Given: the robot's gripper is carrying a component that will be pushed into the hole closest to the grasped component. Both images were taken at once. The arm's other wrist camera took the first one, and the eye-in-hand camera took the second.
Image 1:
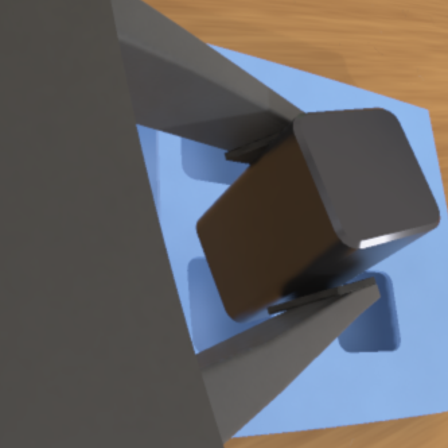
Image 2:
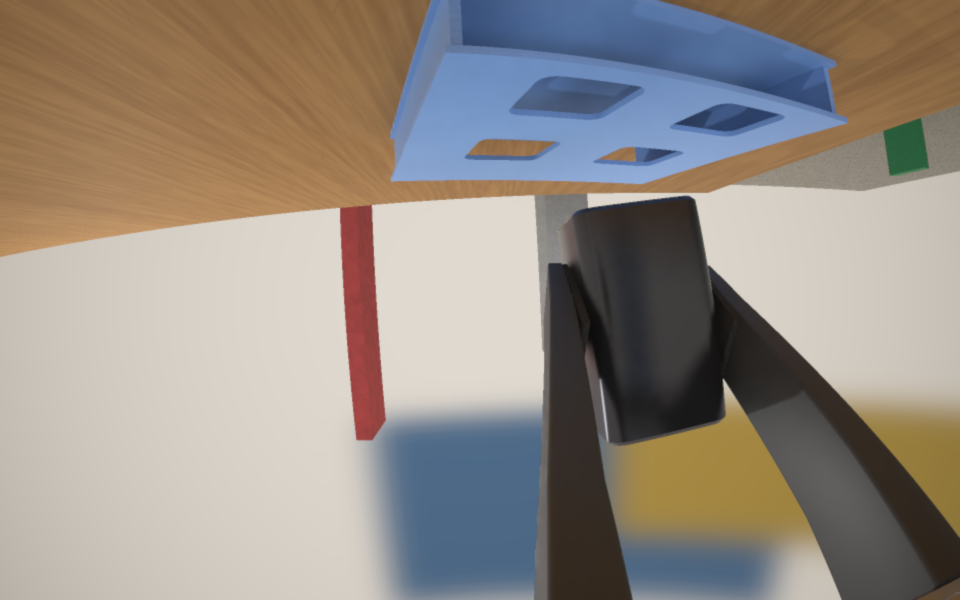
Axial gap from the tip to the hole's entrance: 36.3 mm
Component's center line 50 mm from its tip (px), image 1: (353, 185)
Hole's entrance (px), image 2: (574, 100)
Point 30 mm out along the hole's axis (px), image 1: (282, 285)
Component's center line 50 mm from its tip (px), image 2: (649, 393)
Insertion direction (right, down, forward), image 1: [-0.64, 0.31, 0.70]
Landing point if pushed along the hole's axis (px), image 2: (610, 88)

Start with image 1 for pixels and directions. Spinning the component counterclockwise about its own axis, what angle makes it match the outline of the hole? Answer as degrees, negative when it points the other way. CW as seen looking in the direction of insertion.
-15

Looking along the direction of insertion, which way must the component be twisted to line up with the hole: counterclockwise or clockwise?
clockwise
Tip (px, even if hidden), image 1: (257, 261)

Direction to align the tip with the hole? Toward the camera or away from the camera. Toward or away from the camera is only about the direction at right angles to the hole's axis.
Away

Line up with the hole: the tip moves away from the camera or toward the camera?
Away

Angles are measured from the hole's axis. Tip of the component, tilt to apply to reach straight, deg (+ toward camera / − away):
3°

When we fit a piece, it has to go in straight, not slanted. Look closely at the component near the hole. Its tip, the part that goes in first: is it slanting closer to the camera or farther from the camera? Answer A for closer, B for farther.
B

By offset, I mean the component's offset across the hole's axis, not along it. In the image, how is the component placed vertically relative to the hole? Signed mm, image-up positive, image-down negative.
+9.8 mm

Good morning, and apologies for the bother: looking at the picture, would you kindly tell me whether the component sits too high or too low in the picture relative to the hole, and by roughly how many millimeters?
Too high, by 9.8 mm
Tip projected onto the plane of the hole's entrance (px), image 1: (199, 289)

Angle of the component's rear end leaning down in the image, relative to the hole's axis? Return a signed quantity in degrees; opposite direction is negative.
-7
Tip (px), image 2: (621, 212)
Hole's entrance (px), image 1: (233, 306)

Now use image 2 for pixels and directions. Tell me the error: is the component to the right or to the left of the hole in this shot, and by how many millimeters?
To the right, 10.8 millimeters

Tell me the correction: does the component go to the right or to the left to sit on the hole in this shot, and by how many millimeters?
To the left, 10.8 millimeters

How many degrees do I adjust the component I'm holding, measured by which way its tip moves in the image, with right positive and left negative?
7°

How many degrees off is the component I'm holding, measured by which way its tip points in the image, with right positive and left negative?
-7°
